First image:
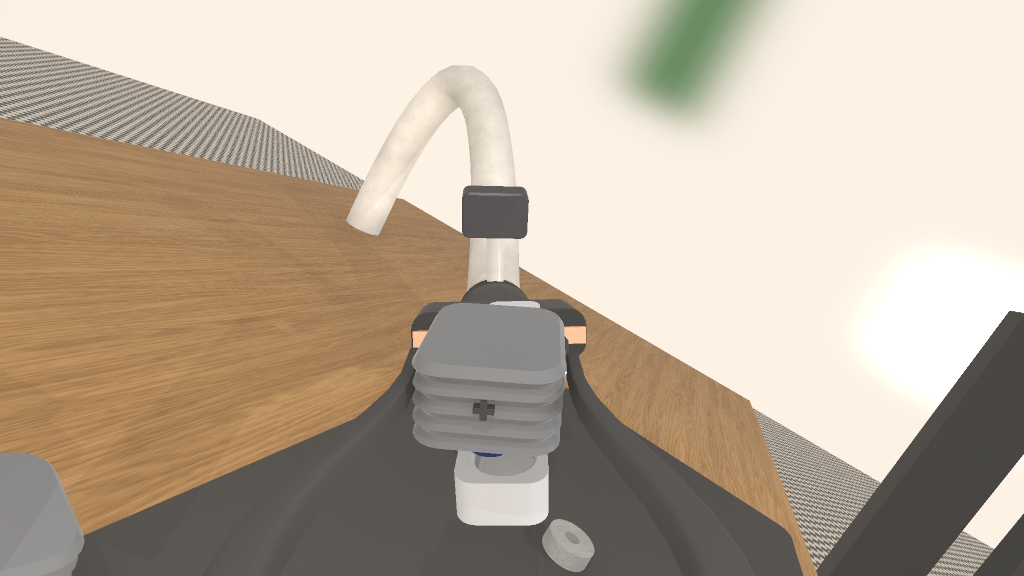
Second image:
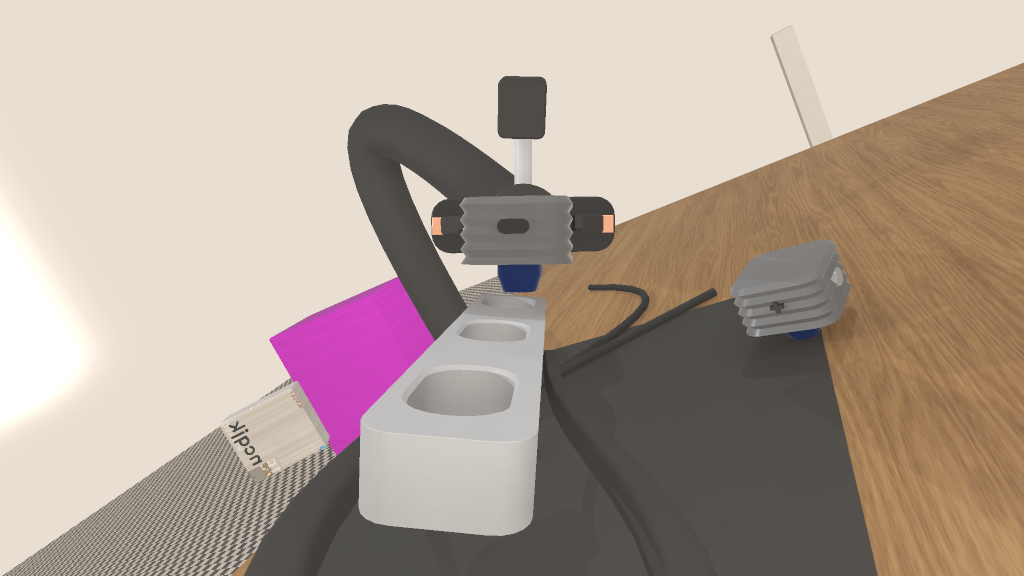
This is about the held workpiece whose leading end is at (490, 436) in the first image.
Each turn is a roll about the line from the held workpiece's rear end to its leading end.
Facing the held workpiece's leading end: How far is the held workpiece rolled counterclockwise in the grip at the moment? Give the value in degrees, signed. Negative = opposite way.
5
